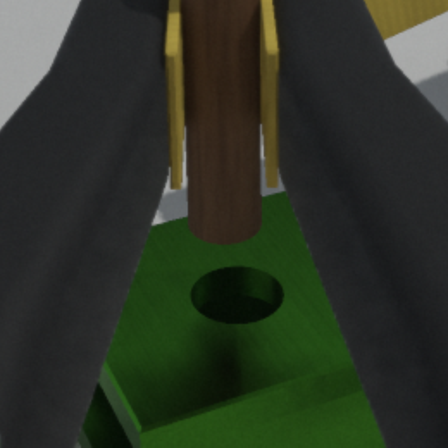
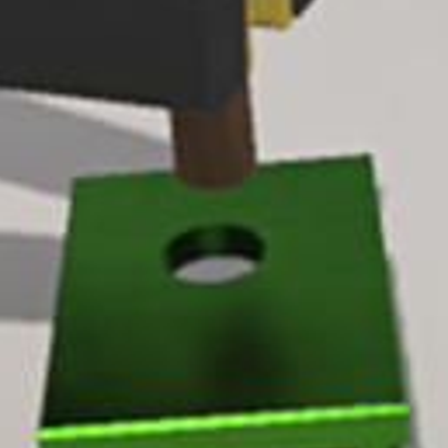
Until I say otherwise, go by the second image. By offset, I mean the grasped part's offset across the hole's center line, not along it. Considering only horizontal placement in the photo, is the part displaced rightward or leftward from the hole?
It's displaced rightward.

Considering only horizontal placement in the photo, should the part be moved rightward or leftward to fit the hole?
It should be moved leftward.

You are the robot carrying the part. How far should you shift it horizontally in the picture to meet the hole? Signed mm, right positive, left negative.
-1 mm

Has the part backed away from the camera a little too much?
Yes

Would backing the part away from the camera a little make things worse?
Yes

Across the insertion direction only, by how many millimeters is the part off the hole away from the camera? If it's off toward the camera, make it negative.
+1 mm
